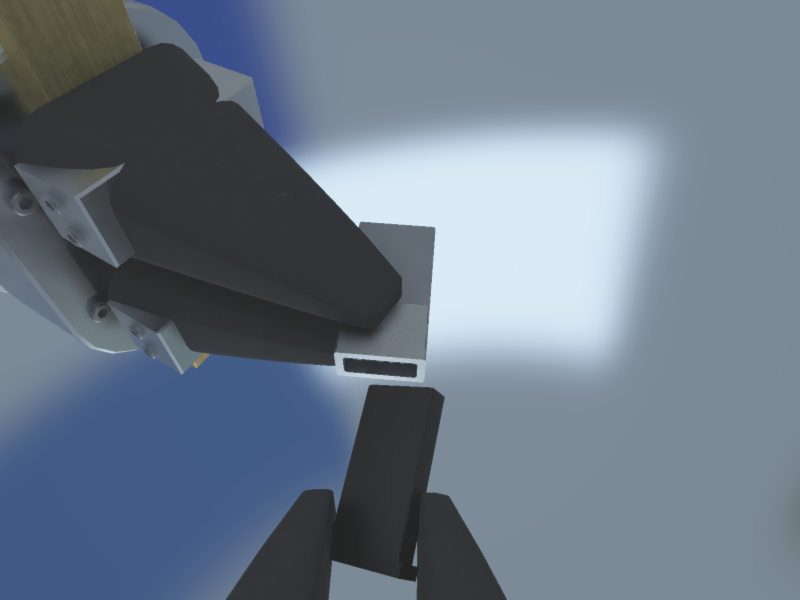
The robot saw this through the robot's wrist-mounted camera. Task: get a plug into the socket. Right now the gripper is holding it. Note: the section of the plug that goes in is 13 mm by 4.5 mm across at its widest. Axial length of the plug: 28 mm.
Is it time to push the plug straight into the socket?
Not yet. Swing the plug's tail end 7° right and 14° to the near side, pivoting on its tip. Twist it 29° clockwise, as seen from its tail end. Shift the plug 5.0 mm left and 4.4 mm to the far side. Then push it straight in.
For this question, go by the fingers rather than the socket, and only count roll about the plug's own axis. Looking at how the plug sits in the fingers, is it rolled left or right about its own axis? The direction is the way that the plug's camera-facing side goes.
Left
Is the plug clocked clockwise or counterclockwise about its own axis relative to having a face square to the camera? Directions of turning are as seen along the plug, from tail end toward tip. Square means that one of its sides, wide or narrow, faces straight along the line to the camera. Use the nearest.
Counterclockwise
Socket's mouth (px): (380, 367)
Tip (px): (406, 389)
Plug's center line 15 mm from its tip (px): (386, 480)
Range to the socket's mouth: 10.2 cm
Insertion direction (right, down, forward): [0.09, -0.78, 0.62]
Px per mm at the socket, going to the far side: 2.8
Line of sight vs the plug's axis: 75°
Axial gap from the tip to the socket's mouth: 6.3 mm
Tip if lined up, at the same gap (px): (376, 398)
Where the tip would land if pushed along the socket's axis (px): (409, 358)
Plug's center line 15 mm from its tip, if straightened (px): (398, 476)
